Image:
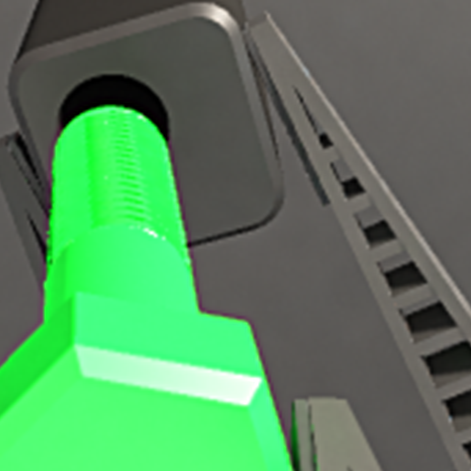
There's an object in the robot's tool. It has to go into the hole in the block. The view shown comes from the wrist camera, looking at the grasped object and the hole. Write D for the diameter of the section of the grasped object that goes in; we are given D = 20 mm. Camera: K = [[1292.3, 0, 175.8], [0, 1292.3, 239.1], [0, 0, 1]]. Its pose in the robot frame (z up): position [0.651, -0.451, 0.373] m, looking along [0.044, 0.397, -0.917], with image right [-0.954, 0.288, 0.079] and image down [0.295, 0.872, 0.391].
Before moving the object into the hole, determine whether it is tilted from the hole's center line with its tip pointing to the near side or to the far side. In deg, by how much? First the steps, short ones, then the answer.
Tip at (110, 160)
50 mm back along its center line: (118, 279)
If it were straight, that would be at (93, 293)
The difference has a component of 16.9 px to the near side
At about 6.55 px/mm, that's 16.9 / 6.55 = 2.6 mm
Its tail end leans asin(2.6 / 50) = 3° that way, so its tip points to the far side
=> 3 degrees to the far side

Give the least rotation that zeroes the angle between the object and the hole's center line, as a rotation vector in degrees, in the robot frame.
[-1, 4, 0]

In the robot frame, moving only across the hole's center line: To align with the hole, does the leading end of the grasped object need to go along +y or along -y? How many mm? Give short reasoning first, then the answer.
Move right ≈ -0.3 mm, along [-0.90, 0.42, 0.07]
Move to the far side ≈ -2.0 mm, along [0.42, 0.91, -0.04]
y: -0.3 × 0.42 + -2.0 × 0.91 = -1.9 mm
=> 1.9 mm -y

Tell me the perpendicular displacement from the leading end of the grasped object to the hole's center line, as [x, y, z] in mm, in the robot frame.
[-0.6, -2.0, 0.1]

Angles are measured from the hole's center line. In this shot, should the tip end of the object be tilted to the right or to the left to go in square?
It should be tilted to the right.

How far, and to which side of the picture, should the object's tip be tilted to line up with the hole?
4° to the right

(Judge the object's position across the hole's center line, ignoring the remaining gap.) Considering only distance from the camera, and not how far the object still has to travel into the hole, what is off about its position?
It is too far from the camera

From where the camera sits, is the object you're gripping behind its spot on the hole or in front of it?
Behind

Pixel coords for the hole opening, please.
(113, 128)

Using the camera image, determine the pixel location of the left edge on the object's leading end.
(57, 154)

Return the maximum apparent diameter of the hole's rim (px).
114

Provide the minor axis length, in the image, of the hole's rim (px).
107

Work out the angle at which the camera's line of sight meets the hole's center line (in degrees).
20

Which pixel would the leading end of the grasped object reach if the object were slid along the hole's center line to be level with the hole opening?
(113, 139)
